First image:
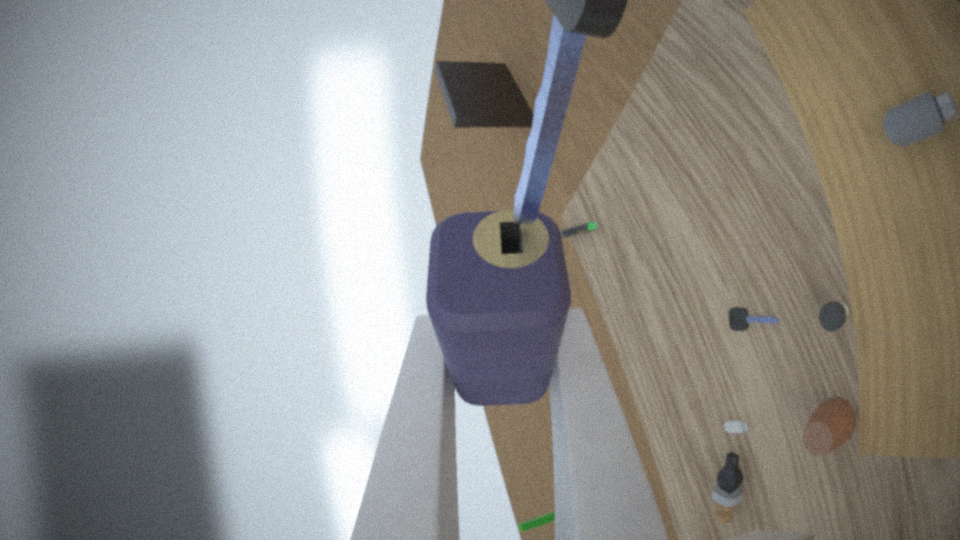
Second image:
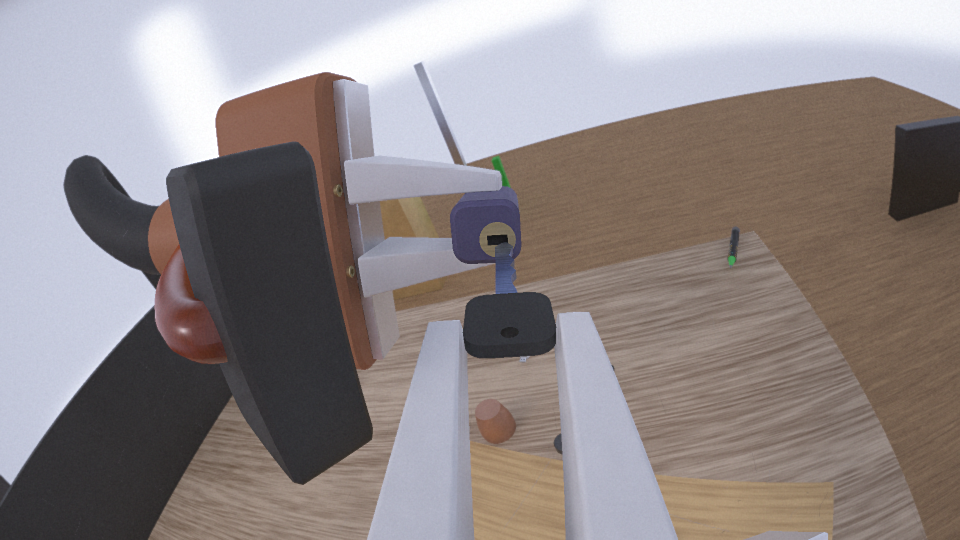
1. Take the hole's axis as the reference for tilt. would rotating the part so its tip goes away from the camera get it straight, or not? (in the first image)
yes

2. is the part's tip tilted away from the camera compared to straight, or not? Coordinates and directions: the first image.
no

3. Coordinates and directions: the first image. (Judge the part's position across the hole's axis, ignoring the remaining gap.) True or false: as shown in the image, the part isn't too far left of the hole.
True

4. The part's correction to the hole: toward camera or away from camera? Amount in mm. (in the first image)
Toward camera, 2 mm.

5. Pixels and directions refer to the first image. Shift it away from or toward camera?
Toward

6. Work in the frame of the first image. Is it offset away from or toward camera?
Away

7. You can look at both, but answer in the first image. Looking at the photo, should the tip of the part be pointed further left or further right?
It should be pointed further right.

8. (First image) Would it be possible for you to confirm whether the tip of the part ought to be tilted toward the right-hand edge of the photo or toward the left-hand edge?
It ought to be tilted toward the right-hand edge.
